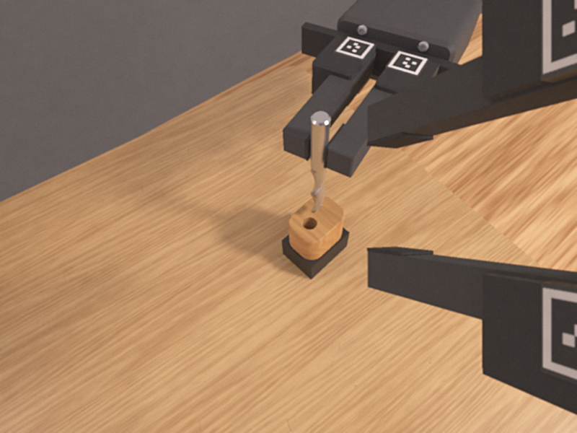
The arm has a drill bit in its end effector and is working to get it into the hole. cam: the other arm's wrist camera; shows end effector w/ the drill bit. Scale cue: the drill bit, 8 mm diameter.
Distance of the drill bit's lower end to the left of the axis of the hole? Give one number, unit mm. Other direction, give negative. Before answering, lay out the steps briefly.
Leading end at (316, 208), hole at (309, 223)
Gap along the axis ≈ 6.2 mm
Pushed straight in, it lands at (316, 214)
Its miss has a component of 6.4 px to the right
Scale that way ≈ 1.74 px/mm
Offset = 6.4 / 1.74 = 3.7 mm
=> -3.7
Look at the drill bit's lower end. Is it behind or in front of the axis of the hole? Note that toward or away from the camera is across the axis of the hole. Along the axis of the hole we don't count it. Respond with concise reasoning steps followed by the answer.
Leading end at (316, 208), hole at (309, 223)
Gap along the axis ≈ 6.2 mm
Pushed straight in, it lands at (316, 214)
Its miss has a component of 9.0 px away from the viewer
Scale that way ≈ 1.47 px/mm
Offset = 9.0 / 1.47 = 6.1 mm
=> Behind
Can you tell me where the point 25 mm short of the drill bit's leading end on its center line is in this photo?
(317, 182)
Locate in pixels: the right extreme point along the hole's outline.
(316, 223)
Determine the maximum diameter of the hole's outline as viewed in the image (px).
15
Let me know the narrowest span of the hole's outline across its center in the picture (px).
12
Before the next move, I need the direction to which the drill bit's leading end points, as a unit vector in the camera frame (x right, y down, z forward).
[0.04, 0.50, 0.86]
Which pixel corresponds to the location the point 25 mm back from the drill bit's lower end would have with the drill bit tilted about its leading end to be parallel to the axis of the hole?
(318, 180)
